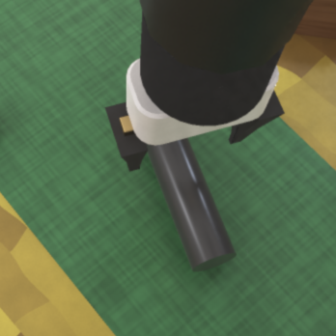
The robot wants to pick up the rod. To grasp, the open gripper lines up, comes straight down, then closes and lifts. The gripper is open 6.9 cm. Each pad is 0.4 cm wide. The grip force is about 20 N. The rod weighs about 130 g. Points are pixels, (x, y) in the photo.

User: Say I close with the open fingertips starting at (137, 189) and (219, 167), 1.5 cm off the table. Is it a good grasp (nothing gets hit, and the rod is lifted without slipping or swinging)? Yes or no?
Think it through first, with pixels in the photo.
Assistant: Way in: clear.
The fingers overlap it by 2.1 cm from their tips.
Width at the pads: 3.4 cm
Once gripped, the pads press on it head-on.
Weight: about 130 g
Center of mass: (179, 176), 0.1 cm horizontally from the middle of where it's gripped
The pads can hold that.
Answer: Yes
